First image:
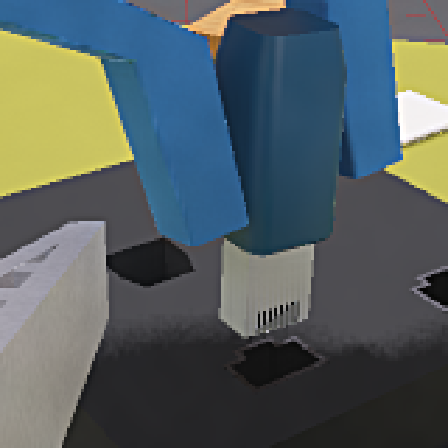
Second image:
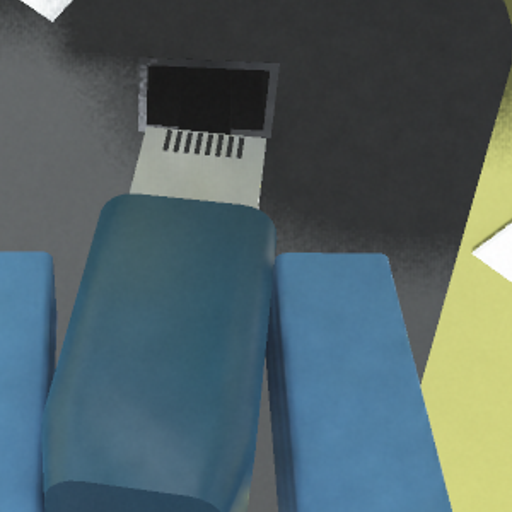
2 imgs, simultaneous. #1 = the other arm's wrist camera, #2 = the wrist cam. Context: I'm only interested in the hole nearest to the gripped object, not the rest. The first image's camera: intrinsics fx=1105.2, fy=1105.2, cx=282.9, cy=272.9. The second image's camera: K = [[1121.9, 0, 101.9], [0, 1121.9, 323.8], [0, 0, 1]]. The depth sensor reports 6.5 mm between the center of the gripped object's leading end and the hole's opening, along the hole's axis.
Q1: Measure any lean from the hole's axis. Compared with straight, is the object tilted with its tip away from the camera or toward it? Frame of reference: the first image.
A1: It's tilted with its tip toward the camera.
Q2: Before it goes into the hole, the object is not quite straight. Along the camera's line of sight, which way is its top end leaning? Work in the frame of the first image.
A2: Away from the camera
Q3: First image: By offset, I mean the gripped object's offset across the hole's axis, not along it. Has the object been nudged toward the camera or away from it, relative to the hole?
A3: Away from it
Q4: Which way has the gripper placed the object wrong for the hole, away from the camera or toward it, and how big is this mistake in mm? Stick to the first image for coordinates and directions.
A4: Away from the camera, 2.3 mm.
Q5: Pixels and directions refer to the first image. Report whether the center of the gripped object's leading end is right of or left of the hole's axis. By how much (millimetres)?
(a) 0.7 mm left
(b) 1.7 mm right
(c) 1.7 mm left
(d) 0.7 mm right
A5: c
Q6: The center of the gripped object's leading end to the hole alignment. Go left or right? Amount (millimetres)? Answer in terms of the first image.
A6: Right, 1.7 mm
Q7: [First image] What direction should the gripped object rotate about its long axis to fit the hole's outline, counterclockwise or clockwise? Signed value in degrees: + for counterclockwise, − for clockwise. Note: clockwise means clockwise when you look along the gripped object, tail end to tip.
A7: 0
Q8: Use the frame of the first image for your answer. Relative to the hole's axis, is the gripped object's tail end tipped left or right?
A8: Right
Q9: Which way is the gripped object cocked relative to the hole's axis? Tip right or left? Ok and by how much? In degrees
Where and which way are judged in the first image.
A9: Left, 4°
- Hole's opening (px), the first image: x=275, y=363
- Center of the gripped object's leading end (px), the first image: x=264, y=319
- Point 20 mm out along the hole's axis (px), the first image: x=274, y=249
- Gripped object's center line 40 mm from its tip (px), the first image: x=280, y=62
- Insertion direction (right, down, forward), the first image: [0.00, 0.86, 0.51]
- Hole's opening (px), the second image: x=206, y=98
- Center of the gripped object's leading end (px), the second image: x=204, y=159
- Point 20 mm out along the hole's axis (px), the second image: x=201, y=222
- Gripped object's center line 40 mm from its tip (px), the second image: x=144, y=476
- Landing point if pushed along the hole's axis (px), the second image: x=206, y=121
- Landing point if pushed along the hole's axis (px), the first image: x=264, y=355
